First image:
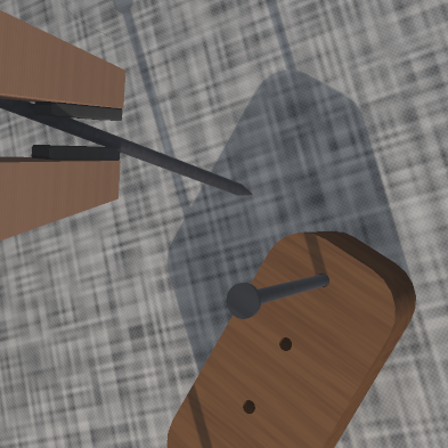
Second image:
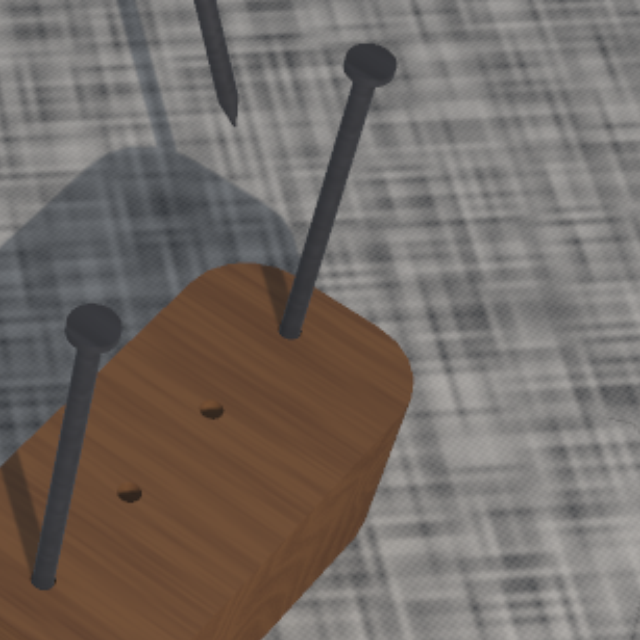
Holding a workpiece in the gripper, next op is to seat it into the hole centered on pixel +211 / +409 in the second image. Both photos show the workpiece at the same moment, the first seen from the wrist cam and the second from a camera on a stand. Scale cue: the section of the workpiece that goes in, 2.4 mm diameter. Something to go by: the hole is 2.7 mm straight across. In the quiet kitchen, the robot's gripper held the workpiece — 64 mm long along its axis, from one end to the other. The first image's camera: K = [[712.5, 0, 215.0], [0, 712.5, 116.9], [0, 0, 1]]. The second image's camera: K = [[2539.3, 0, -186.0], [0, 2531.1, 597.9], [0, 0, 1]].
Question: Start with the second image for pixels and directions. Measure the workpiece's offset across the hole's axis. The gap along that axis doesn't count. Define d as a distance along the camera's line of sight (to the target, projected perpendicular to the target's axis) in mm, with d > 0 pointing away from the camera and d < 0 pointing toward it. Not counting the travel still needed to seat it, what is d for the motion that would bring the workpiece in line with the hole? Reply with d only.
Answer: -29.3

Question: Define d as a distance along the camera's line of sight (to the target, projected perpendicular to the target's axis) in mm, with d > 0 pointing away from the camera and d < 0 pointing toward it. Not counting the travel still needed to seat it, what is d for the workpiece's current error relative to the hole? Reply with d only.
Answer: 29.3

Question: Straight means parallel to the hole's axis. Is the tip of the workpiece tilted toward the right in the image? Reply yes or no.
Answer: yes

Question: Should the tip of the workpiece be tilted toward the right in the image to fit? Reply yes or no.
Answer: no

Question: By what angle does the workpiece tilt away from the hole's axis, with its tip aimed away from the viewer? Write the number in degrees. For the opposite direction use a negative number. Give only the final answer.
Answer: -11
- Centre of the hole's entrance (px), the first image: (285, 344)
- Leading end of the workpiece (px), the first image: (251, 194)
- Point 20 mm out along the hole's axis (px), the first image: (248, 361)
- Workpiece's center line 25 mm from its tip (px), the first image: (151, 156)
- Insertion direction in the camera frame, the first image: [0.42, 0.13, 0.90]
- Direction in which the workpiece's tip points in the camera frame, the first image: [0.71, 0.32, 0.62]
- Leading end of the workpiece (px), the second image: (234, 126)
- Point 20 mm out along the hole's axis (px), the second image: (243, 292)
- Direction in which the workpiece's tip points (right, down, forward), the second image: [0.30, 0.74, 0.60]
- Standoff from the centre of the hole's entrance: 13.9 mm
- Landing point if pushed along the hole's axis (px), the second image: (214, 209)
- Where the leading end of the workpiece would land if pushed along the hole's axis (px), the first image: (276, 196)

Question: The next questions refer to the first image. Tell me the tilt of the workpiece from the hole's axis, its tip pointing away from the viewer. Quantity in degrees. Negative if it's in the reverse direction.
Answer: -20

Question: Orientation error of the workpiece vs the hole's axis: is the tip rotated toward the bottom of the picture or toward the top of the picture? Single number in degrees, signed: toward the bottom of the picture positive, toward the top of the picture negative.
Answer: 17

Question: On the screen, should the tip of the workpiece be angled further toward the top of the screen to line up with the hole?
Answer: Yes
